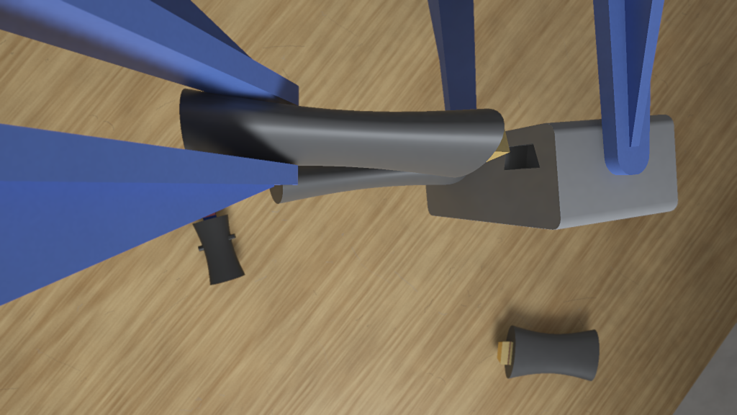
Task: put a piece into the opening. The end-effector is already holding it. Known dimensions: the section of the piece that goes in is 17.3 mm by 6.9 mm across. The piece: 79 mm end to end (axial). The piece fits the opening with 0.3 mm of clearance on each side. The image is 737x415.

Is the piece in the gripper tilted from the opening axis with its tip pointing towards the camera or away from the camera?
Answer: towards

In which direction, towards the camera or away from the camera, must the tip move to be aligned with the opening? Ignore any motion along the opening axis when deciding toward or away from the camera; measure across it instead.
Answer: away

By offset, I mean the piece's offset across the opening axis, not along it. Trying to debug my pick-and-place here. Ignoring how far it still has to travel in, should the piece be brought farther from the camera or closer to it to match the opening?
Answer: Farther
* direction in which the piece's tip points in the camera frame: [0.97, 0.01, 0.24]
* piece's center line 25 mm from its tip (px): [407, 143]
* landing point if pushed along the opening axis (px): [545, 142]

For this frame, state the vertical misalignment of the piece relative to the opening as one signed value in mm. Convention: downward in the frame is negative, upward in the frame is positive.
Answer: +4 mm

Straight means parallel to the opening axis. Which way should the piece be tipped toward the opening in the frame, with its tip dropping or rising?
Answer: rising

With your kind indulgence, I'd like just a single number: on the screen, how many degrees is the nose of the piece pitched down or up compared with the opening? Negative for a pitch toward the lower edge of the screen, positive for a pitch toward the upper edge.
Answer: -7°

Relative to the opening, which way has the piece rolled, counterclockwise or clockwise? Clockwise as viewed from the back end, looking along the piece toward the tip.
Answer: counterclockwise
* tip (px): [493, 146]
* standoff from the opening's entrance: 17 mm
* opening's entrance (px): [520, 157]
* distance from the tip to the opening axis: 13 mm
